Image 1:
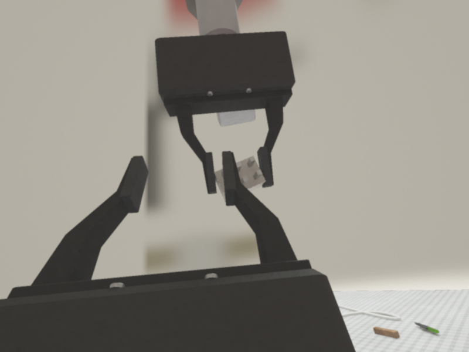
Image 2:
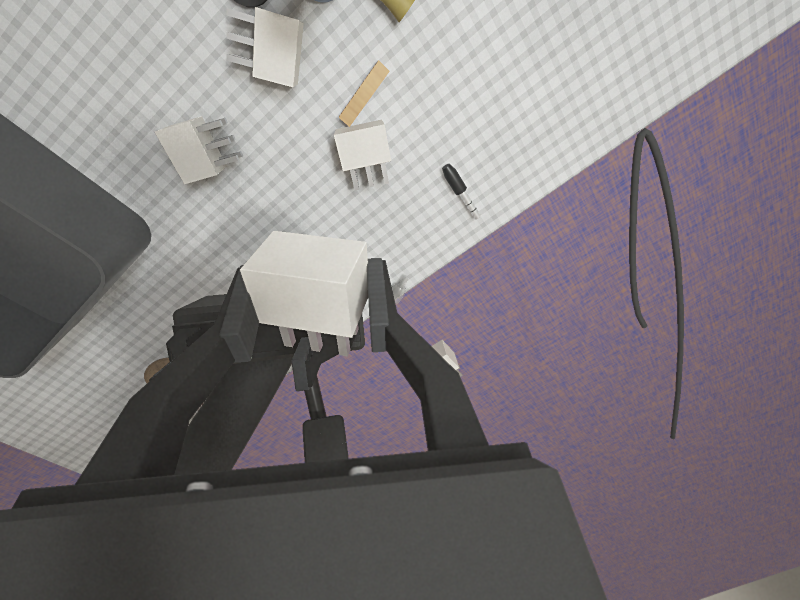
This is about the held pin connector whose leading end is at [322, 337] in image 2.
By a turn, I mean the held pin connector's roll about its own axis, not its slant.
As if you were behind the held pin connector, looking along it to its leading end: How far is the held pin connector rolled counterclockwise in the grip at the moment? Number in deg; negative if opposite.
-17.3

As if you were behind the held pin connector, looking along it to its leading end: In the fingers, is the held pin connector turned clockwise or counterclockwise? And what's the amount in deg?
17.3° clockwise

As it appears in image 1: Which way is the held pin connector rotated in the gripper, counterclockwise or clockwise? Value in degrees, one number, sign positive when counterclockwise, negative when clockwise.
17.3
